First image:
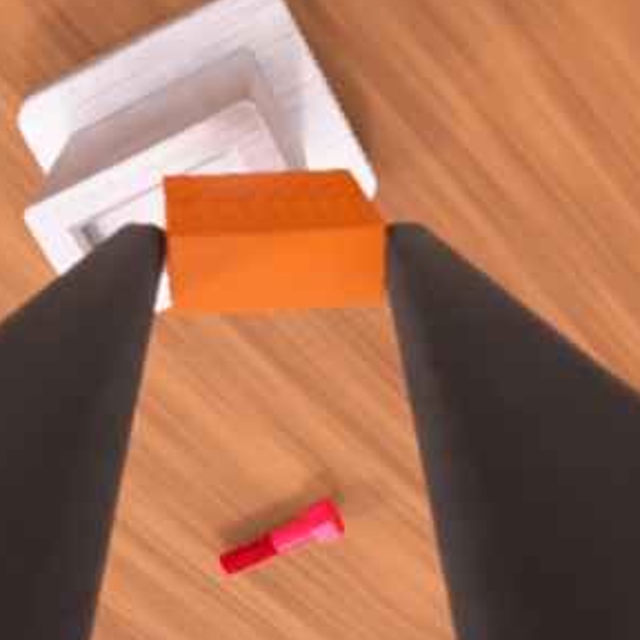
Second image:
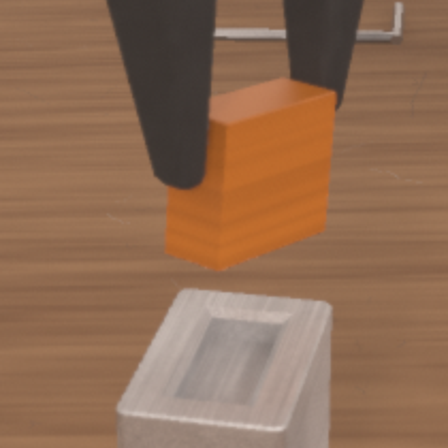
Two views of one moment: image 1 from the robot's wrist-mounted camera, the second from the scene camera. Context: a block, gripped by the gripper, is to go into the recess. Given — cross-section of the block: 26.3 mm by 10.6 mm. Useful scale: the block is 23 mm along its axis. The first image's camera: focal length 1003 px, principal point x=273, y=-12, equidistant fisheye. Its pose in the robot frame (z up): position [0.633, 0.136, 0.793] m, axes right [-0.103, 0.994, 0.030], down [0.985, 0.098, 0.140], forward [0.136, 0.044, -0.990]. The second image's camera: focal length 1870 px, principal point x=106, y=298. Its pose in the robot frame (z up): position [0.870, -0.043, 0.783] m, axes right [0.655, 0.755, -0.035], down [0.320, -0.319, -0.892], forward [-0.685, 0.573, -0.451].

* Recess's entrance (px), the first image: x=170, y=225
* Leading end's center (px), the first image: x=256, y=206
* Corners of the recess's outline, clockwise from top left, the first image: x=77, y=231, x=230, y=156, x=265, y=217, x=113, y=289
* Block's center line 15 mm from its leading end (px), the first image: x=270, y=246
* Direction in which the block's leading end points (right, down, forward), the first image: [-0.13, -0.13, 0.98]
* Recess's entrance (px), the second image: x=228, y=353
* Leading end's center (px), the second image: x=246, y=242
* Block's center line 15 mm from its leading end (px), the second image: x=252, y=150
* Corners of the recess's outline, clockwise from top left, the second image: x=212, y=309, x=282, y=316, x=247, y=400, x=170, y=392
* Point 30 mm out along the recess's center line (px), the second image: x=227, y=170
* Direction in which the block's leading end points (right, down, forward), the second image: [-0.03, 0.93, 0.38]
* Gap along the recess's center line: 11.5 mm
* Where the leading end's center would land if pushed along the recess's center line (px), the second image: x=246, y=308
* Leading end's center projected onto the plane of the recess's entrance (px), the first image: x=255, y=180
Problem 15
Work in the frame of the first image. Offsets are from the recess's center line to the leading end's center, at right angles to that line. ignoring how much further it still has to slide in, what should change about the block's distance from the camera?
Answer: make it farther
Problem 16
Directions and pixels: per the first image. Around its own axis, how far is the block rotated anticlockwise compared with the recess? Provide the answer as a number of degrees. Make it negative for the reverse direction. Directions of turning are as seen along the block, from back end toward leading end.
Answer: -27
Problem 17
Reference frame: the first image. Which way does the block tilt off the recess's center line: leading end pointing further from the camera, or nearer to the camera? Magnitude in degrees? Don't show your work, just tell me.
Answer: 1° further
